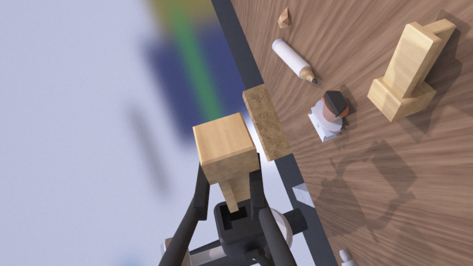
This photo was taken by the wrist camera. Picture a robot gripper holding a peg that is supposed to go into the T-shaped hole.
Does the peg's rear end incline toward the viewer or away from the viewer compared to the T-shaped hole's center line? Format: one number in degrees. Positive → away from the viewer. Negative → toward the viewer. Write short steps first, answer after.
If it were straight, the peg would be seen about 26° from end-on
It's seen about 29° from end-on
Its rear end leans 29 - 26 = 3° away from the viewer, so its tip points toward the viewer
Answer: +3

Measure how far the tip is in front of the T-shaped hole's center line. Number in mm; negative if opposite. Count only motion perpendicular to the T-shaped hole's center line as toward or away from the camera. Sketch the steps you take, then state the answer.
Tip at x=240, y=196, T-shaped hole at x=234, y=214
Gap along the axis ≈ 31.0 mm
Pushed straight in, it lands at x=243, y=215
Its miss has a component of 2.2 px toward the viewer
Scale that way ≈ 1.37 px/mm
Offset = 2.2 / 1.37 = 1.6 mm
Answer: +1.6
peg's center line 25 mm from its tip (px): x=233, y=173
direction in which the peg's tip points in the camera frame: [0.16, 0.66, 0.73]
